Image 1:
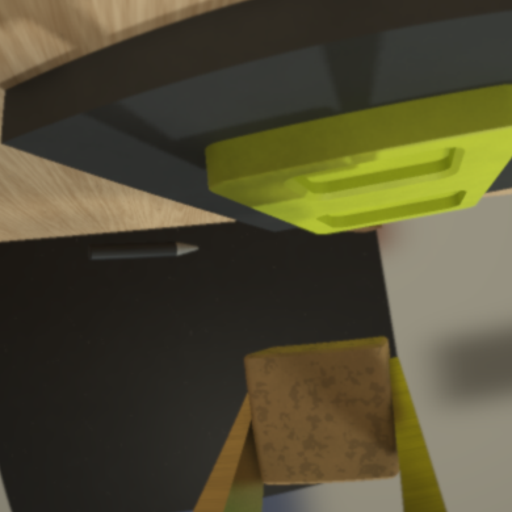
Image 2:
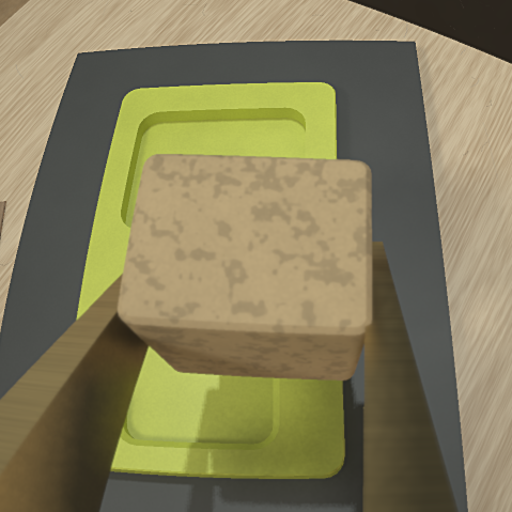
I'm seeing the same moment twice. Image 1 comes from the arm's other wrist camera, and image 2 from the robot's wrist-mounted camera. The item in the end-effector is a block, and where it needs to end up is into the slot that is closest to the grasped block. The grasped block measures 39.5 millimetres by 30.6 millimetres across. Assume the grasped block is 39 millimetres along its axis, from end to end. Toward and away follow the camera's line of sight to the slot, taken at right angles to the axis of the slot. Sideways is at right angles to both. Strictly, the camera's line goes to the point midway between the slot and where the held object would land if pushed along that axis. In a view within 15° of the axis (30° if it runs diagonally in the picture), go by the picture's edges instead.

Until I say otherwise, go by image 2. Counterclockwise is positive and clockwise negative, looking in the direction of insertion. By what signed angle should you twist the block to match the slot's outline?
+2°
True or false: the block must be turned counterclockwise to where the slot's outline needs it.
True
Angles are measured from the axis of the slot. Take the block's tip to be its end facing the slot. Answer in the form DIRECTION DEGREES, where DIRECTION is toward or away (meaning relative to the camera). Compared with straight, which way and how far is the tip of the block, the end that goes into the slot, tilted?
away 4
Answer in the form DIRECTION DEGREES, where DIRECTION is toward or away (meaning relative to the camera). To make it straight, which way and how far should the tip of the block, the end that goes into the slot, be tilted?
toward 4
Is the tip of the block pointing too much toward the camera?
No
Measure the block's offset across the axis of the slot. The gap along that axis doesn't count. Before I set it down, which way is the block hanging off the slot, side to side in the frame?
Right
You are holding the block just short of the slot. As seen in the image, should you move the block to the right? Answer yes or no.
No
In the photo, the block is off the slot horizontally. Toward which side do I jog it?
The left side
